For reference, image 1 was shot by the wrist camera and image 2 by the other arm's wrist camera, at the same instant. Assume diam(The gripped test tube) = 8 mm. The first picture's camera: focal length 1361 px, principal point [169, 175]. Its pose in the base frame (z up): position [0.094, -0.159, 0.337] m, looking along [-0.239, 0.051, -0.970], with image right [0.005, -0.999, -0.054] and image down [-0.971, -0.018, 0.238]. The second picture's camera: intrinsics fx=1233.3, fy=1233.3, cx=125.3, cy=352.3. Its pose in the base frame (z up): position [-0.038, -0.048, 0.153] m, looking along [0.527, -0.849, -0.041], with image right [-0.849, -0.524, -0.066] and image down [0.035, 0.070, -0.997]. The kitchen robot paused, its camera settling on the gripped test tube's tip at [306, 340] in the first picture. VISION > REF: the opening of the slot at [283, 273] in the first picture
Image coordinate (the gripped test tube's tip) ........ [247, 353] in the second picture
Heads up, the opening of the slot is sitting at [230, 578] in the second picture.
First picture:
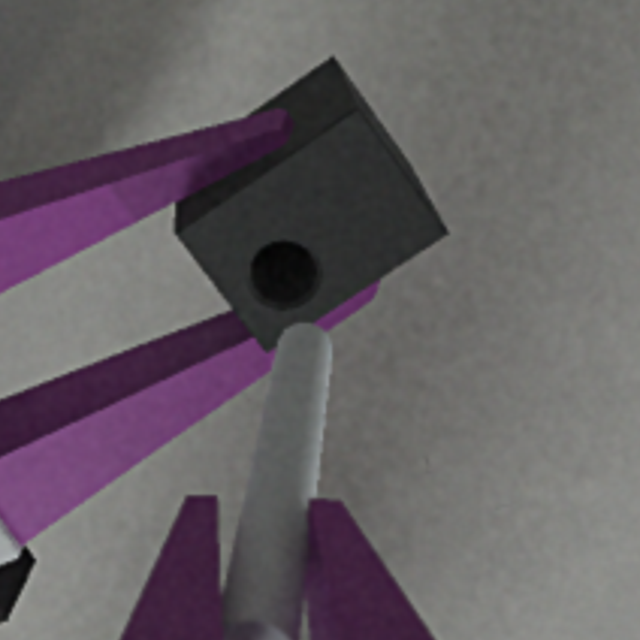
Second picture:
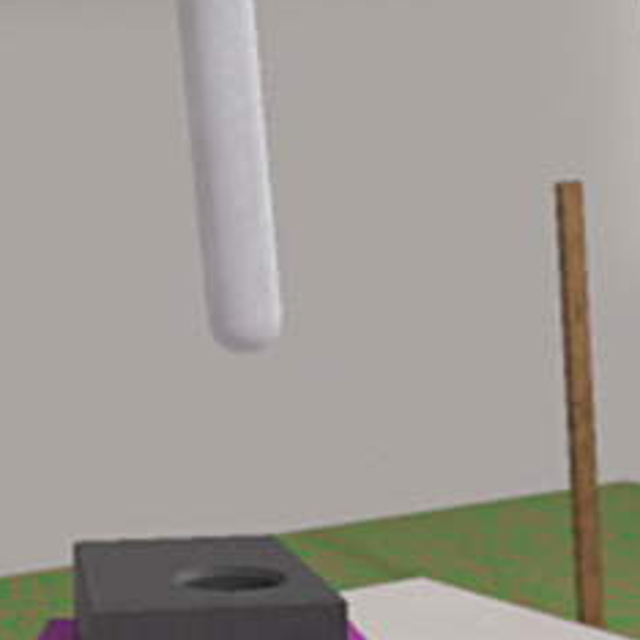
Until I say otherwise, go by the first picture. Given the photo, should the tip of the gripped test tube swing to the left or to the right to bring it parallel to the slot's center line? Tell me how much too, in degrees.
7.3° left
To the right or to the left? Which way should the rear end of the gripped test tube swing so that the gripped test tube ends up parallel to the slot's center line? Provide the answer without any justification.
Right
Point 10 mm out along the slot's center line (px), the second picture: [229, 487]
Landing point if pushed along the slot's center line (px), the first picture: [295, 282]
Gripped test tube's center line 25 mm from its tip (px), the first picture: [294, 410]
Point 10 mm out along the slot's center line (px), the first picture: [287, 295]
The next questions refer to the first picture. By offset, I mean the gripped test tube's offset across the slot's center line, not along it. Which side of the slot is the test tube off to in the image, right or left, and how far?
Right, 1.6 mm
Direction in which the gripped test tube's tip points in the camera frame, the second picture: [0.11, 0.98, 0.14]
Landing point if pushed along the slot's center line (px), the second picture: [251, 576]
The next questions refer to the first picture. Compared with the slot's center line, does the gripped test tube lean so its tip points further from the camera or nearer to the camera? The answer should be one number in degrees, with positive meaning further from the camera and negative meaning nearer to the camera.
2.5
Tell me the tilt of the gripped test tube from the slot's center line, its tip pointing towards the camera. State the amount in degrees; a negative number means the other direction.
-2.5
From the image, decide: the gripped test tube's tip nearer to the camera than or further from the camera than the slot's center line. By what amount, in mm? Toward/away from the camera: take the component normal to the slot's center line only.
1.9 mm further
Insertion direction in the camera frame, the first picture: [0.02, -0.27, 0.96]
